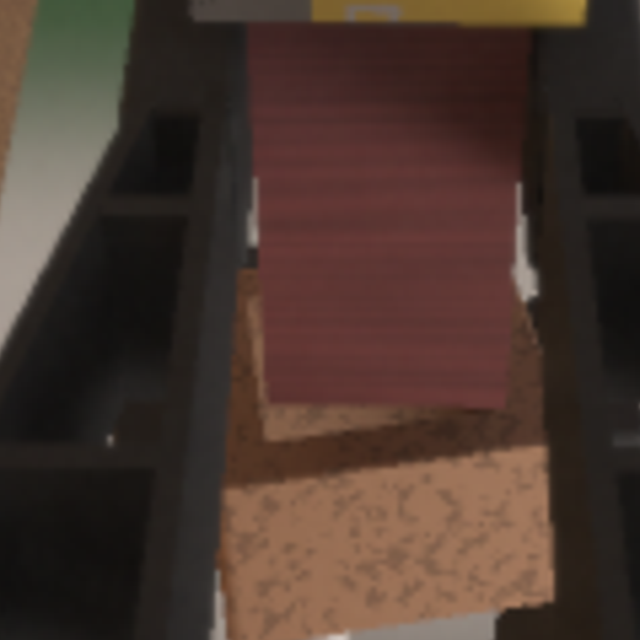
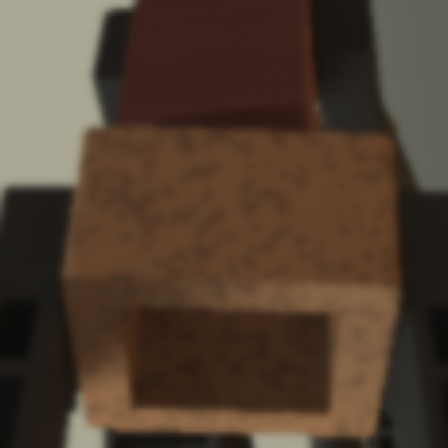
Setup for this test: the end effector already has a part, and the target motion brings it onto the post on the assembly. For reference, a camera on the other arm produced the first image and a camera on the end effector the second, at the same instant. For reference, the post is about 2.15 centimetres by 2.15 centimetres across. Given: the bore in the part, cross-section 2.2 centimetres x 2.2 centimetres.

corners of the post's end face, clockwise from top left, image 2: x=116, y=122, x=305, y=102, x=325, y=243, x=150, y=260
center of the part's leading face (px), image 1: x=368, y=351

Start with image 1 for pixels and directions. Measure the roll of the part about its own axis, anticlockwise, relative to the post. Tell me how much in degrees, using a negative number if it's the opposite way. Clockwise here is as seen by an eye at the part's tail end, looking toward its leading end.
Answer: -9

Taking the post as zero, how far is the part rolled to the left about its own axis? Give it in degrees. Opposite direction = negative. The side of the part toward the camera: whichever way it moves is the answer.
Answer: -9
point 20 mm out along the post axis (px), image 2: x=219, y=307
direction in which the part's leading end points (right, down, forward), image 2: [0.02, -0.76, 0.65]
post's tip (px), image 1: x=386, y=311
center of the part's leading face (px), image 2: x=237, y=216

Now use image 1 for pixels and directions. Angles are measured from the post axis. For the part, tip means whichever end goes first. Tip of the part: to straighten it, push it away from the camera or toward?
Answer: Toward

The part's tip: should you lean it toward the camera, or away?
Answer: toward
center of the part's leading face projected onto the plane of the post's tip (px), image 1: x=368, y=306

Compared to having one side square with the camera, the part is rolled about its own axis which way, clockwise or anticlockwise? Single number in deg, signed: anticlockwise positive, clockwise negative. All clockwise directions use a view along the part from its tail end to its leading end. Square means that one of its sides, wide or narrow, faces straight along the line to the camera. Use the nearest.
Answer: -5
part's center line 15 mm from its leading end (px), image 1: x=376, y=475
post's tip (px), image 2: x=224, y=184
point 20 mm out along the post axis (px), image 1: x=385, y=442
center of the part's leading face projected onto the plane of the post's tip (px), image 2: x=237, y=179

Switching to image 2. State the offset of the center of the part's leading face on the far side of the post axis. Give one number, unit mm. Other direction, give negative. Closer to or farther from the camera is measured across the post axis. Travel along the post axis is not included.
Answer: -0.9

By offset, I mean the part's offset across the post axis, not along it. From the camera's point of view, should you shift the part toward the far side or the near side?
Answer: The far side
